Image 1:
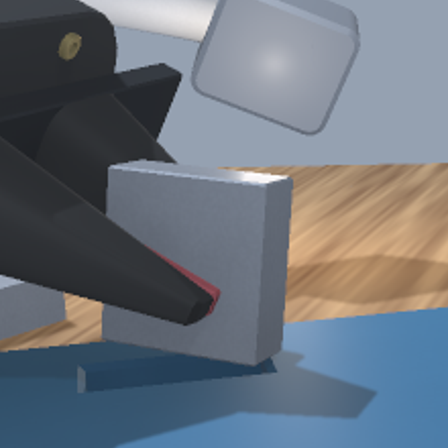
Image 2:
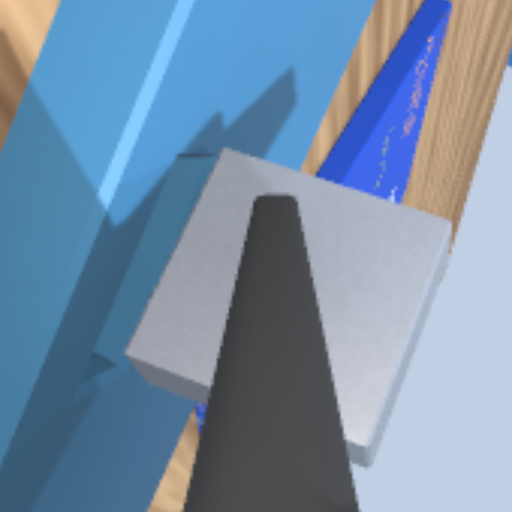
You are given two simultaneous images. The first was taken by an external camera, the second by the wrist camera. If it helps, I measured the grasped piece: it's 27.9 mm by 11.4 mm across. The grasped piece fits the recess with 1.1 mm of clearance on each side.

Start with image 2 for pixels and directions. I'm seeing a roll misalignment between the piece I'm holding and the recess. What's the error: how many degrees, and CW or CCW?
30° CW
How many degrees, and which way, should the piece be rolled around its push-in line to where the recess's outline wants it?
30° counterclockwise.
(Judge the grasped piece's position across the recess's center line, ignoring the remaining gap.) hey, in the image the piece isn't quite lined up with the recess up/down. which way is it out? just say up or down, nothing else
up
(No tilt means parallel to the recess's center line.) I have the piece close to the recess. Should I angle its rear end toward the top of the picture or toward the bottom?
Bottom
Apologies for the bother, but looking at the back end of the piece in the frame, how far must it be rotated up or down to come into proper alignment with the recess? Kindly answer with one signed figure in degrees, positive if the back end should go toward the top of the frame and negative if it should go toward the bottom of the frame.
-7°
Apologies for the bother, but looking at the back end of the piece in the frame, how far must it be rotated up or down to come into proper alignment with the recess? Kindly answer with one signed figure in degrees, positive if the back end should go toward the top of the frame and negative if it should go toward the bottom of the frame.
-7°
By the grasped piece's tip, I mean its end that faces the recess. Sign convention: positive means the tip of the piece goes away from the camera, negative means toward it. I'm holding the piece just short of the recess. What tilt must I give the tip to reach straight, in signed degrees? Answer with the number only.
-3
